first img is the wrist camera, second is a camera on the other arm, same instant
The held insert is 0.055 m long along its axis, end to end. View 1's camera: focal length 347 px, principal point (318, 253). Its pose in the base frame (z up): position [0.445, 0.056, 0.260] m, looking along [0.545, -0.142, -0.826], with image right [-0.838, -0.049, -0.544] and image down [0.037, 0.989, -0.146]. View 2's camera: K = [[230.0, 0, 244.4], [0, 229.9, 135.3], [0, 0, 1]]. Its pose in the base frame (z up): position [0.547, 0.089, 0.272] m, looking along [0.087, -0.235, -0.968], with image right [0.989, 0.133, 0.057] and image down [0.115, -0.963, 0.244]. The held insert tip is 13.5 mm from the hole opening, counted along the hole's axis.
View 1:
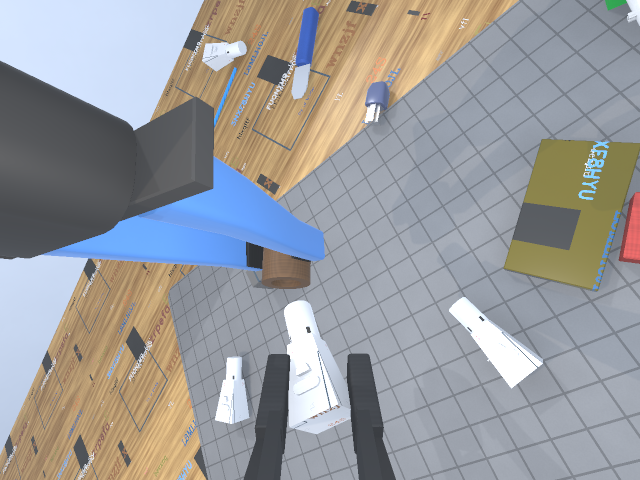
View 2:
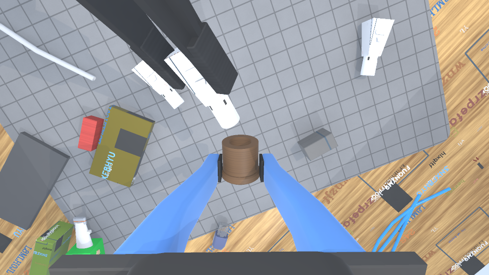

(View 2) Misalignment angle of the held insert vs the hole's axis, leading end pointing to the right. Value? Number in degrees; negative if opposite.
25

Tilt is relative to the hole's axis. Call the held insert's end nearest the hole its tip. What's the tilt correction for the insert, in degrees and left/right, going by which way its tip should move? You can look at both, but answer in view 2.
25° left

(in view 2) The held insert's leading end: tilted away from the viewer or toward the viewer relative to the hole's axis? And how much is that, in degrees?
12° away

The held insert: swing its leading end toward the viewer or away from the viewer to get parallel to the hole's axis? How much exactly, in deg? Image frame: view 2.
12° toward

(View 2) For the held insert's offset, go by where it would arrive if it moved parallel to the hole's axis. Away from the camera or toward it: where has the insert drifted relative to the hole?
Away from it

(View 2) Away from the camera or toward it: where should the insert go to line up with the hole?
Toward it
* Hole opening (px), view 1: (286, 283)
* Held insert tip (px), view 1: (297, 308)
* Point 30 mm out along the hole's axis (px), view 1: (284, 342)
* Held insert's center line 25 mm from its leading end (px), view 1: (308, 353)
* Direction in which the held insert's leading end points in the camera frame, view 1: [-0.26, -0.71, 0.66]
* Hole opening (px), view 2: (240, 141)
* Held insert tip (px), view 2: (230, 122)
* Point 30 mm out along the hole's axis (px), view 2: (239, 98)
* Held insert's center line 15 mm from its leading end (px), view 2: (220, 104)
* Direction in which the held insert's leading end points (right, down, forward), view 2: [0.42, 0.74, 0.52]
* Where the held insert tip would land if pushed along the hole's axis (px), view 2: (231, 140)
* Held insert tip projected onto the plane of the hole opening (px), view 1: (297, 282)
